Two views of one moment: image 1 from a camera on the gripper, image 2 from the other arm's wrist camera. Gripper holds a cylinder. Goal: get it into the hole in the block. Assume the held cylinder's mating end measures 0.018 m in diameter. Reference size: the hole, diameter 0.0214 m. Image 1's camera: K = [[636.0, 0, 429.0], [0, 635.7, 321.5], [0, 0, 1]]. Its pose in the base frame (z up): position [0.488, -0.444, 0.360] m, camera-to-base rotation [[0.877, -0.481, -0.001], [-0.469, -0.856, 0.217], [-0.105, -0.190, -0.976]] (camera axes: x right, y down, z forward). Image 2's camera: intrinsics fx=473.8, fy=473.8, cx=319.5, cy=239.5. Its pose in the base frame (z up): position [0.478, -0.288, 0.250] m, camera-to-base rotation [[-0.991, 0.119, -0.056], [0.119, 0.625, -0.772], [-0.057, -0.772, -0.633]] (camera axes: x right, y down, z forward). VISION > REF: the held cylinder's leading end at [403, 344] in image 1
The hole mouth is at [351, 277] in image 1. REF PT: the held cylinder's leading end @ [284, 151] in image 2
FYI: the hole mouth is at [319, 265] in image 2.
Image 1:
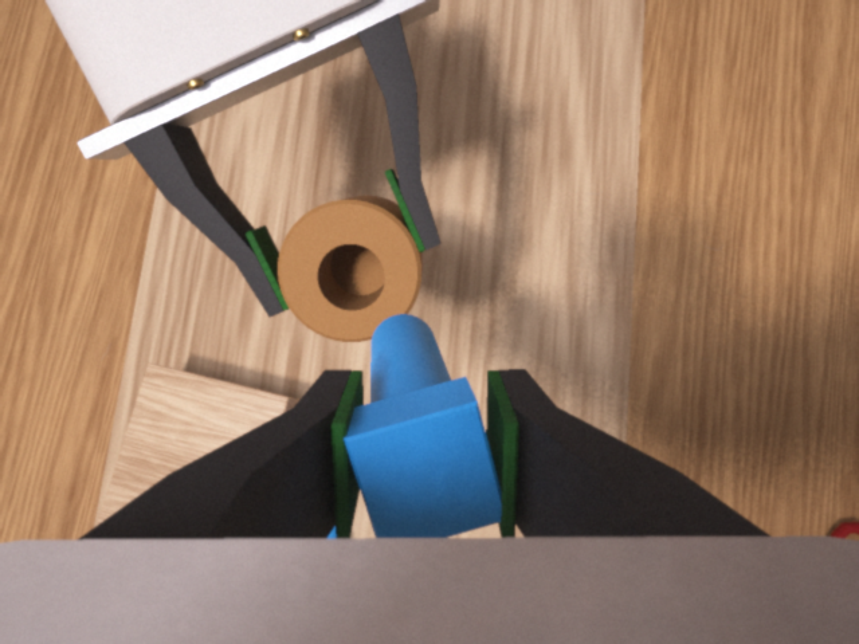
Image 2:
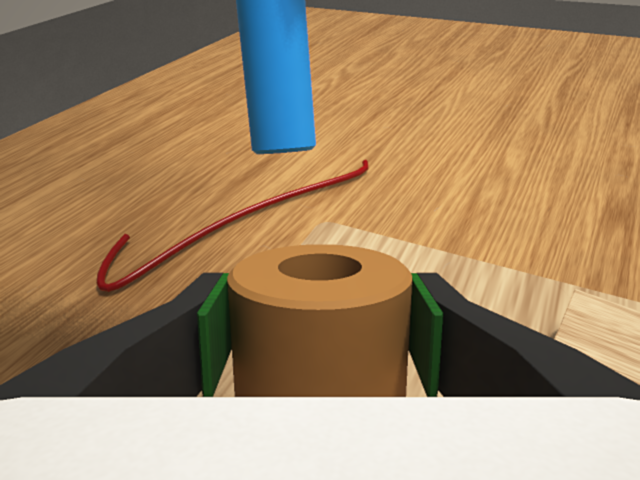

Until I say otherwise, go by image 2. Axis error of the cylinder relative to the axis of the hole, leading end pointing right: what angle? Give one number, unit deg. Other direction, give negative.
4
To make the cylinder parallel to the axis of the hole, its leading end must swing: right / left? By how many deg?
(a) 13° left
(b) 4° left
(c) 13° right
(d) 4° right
b
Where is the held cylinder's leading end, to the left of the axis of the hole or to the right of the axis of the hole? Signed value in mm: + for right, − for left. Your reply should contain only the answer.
-9.0
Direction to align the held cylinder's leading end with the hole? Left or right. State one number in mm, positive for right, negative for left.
9.0
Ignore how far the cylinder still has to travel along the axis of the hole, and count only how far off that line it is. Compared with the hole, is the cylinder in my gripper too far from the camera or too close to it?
It's too far from the camera.
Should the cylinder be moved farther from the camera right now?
No
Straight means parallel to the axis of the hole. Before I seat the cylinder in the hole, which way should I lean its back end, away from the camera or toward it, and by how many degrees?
Toward the camera, by 3 degrees.
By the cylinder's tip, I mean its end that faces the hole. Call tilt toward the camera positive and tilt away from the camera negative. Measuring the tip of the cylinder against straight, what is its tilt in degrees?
+3°
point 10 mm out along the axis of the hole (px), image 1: [347, 282]
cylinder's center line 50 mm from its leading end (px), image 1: [414, 408]
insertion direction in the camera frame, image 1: [-0.01, -0.21, 0.98]
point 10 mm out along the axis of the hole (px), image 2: [319, 227]
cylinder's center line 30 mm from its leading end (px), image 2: [274, 37]
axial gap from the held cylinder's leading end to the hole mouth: 26.9 mm
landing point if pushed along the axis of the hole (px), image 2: [286, 243]
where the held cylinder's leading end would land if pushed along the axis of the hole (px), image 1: [405, 323]
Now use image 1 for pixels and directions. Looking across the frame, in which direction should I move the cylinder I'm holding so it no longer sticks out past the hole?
To the left.
